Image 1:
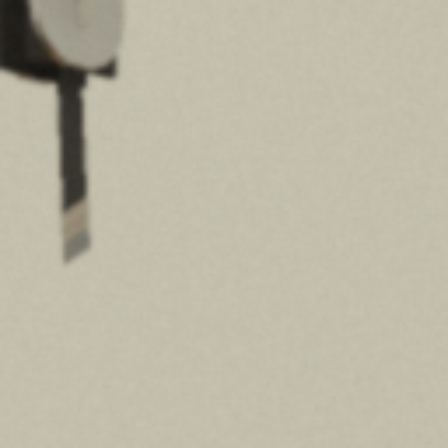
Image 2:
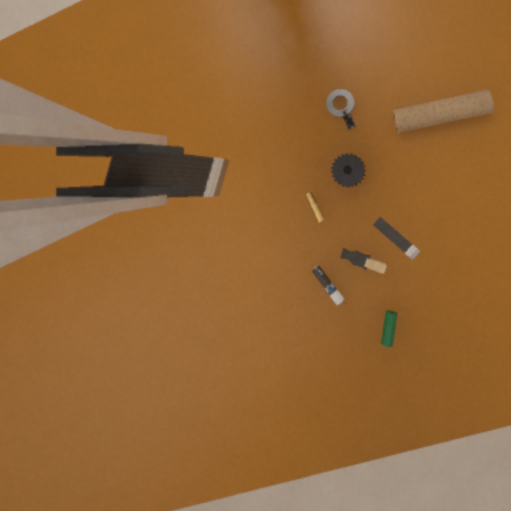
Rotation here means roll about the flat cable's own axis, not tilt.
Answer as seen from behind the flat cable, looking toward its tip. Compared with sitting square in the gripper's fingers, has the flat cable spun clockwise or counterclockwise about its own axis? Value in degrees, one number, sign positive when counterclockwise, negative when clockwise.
-17.5

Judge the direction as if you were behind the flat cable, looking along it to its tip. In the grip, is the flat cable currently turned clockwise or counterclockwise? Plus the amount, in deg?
17.5° clockwise

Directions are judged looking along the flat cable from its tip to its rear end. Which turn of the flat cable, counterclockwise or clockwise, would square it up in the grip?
clockwise

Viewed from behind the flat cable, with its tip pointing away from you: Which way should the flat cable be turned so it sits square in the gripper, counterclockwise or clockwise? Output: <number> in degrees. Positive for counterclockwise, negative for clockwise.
17.5
